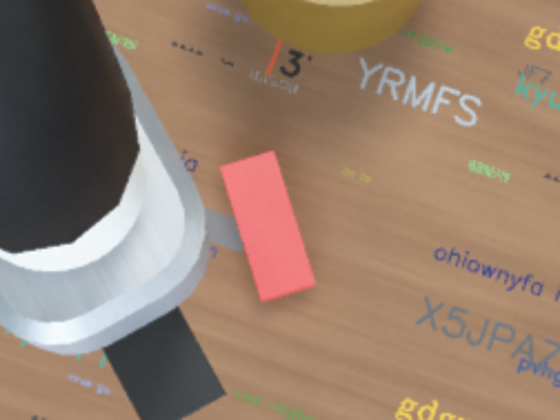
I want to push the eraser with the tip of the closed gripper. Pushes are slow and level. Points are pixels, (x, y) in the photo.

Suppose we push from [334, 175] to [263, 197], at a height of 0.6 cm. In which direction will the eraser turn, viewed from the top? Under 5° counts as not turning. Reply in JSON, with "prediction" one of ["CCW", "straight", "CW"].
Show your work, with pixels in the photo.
In the photo, it goes mostly left.
The center of mass is at [267, 226].
The push's line passes above the center of mass.
Pushing left, above the center of mass, turns it counterclockwise.
Answer: {"prediction": "CCW"}
